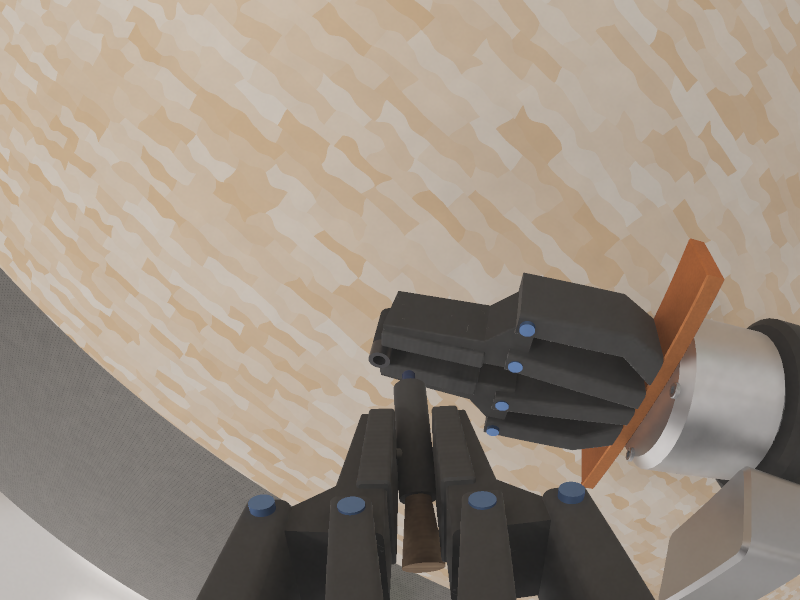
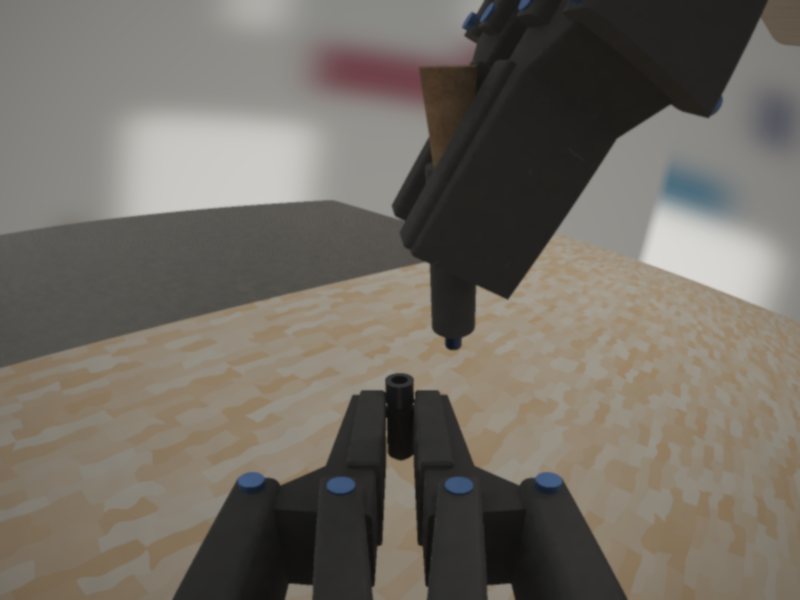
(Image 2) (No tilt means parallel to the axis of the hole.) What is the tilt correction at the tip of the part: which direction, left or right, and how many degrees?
Left, 2°
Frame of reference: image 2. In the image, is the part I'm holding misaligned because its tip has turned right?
Yes
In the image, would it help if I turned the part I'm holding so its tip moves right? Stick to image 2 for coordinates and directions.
No
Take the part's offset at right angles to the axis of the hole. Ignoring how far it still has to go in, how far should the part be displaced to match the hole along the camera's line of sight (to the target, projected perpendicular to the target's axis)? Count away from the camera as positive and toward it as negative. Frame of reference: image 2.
+10.0 mm
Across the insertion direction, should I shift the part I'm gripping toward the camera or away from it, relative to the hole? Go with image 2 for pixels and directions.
I should shift it away from the camera.
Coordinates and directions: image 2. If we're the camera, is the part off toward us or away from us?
toward us
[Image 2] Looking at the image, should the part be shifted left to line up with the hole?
Yes
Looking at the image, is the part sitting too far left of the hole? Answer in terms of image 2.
No
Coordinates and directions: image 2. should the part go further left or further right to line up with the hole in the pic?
further left
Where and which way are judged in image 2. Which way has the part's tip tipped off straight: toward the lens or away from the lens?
Away from the lens, by 12°.
